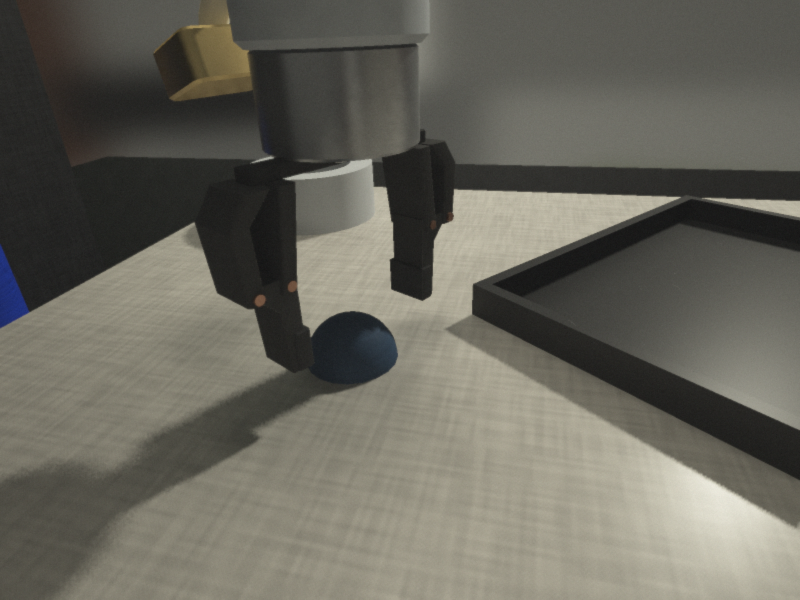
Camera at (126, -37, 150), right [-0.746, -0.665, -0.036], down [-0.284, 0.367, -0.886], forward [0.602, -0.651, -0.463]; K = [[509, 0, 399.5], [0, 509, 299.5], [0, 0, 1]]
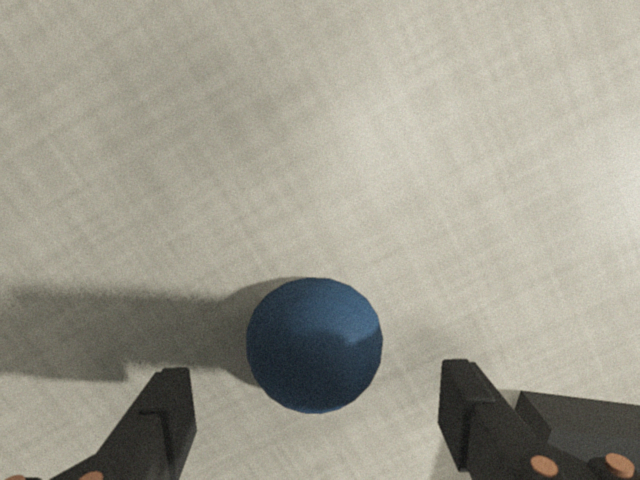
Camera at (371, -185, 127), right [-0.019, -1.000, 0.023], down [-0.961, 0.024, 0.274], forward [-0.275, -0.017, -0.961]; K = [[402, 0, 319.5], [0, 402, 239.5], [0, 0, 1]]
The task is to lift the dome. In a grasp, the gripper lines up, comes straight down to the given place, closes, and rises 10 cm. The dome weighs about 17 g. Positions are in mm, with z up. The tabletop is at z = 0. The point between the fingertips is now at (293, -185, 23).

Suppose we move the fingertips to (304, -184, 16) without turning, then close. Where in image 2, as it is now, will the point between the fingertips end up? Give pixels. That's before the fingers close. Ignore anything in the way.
(314, 350)

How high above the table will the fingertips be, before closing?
16 mm

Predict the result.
It slips out of the fingers as they lift.
